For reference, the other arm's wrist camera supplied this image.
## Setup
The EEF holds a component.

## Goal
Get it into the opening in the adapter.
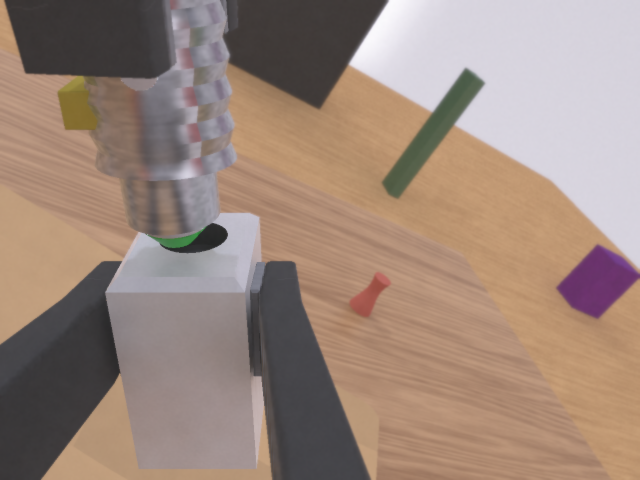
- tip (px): [177, 240]
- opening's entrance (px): [193, 236]
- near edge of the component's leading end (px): [178, 247]
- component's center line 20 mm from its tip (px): [165, 151]
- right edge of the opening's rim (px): [227, 232]
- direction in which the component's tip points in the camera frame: [0.01, 0.88, 0.48]
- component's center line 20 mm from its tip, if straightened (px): [166, 150]
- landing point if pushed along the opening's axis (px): [179, 254]
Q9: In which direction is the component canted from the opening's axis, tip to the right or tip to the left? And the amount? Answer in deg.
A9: 1° right
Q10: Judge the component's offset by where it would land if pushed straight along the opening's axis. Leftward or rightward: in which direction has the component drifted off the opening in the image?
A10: Leftward
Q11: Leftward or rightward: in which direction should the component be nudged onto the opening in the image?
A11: Rightward
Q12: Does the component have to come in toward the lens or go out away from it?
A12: out
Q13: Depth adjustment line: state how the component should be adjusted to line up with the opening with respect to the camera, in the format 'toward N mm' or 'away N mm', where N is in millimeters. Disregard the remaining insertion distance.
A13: away 7.5 mm
